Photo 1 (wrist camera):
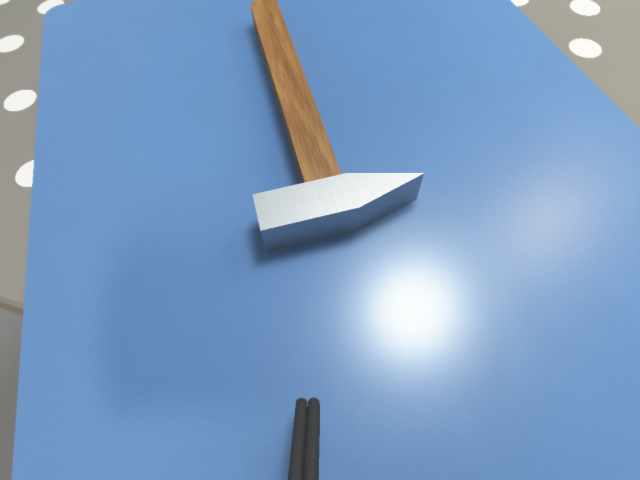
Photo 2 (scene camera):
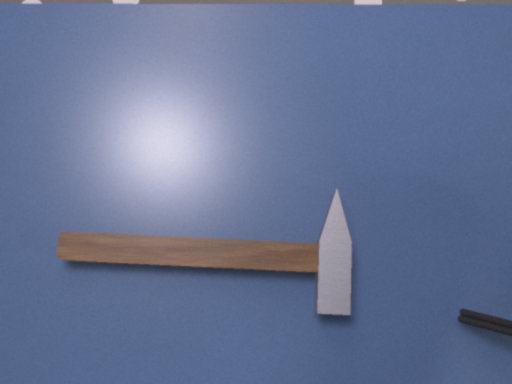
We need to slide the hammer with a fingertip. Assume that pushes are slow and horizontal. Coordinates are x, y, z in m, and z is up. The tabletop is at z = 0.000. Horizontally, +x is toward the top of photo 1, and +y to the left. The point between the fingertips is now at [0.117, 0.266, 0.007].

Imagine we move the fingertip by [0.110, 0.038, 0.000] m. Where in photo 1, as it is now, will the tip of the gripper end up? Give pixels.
[236, 177]

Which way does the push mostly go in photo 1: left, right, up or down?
up

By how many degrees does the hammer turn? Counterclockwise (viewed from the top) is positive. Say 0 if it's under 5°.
-37
